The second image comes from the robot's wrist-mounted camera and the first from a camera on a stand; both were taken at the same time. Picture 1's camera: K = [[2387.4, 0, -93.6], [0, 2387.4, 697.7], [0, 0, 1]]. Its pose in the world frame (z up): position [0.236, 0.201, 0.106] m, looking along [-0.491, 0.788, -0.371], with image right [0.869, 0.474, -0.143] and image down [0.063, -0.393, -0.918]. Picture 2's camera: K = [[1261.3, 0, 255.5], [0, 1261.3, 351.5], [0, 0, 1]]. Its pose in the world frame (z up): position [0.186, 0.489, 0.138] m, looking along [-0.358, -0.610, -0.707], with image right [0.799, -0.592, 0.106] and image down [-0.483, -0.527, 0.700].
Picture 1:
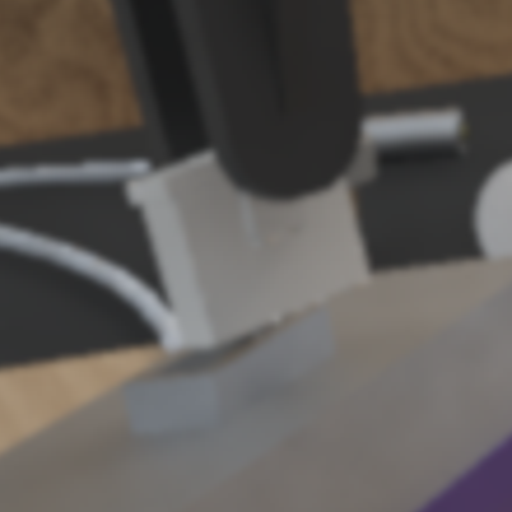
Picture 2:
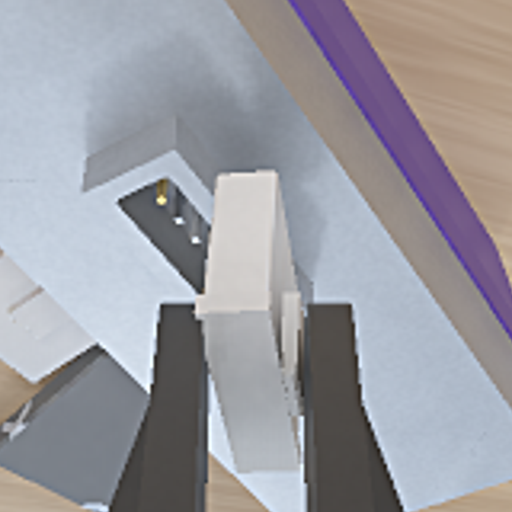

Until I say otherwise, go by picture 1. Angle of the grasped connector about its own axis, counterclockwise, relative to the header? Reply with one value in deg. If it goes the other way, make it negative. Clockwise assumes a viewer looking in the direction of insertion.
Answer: -22.8
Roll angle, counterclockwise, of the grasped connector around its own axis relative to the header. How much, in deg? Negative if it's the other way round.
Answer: -22.8
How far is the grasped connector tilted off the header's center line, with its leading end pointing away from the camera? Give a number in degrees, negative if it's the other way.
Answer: -1.8
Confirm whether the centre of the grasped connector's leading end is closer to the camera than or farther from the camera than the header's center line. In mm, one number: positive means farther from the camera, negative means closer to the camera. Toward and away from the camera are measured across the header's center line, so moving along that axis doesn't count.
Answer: -3.4
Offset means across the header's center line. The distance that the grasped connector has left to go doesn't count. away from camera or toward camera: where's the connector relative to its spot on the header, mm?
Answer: toward camera, 3.4 mm
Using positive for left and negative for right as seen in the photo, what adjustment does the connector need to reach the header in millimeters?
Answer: +5.6 mm
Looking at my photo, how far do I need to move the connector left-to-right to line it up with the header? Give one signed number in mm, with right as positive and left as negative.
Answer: -5.6 mm
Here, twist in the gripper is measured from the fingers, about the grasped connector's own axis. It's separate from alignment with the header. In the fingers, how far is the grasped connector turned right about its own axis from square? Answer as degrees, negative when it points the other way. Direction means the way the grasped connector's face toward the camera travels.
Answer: 8.0
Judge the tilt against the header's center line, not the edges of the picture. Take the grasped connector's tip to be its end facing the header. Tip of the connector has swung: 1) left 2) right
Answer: 2
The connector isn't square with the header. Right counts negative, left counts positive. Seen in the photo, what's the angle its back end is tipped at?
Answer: 3.8°
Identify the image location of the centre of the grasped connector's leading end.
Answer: (278, 315)
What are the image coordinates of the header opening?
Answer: (226, 343)
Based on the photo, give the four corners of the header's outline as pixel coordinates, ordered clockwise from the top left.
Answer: (150, 375), (248, 317), (299, 311), (203, 370)
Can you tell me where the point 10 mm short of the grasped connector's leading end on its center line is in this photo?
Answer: (251, 218)
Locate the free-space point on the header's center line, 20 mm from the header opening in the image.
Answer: (186, 148)
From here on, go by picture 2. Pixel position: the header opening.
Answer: (203, 260)
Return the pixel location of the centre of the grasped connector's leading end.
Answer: (262, 253)
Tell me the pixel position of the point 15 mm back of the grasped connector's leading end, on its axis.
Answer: (253, 378)
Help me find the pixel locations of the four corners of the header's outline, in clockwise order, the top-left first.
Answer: (113, 200), (168, 175), (285, 315), (234, 335)
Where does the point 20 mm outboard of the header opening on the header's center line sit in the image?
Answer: (197, 421)
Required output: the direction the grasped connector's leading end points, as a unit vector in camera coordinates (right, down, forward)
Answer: [0.06, -0.77, 0.63]
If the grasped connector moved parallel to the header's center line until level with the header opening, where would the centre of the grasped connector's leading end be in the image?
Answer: (262, 237)
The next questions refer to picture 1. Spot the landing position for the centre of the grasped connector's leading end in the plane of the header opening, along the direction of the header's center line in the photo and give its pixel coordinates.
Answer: (282, 337)
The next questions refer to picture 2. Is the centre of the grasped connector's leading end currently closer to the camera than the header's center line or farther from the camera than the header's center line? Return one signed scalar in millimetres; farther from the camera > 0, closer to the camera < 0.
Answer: -3.3
